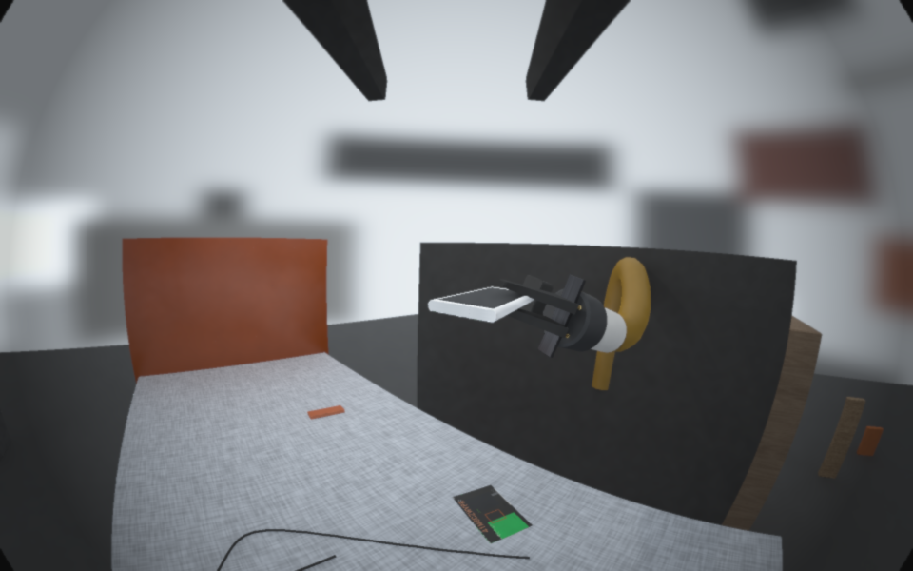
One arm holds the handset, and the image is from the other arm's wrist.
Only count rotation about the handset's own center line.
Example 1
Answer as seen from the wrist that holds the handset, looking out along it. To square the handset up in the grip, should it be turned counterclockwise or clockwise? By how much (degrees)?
15.0° counterclockwise

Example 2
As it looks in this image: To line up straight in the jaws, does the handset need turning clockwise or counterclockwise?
Clockwise
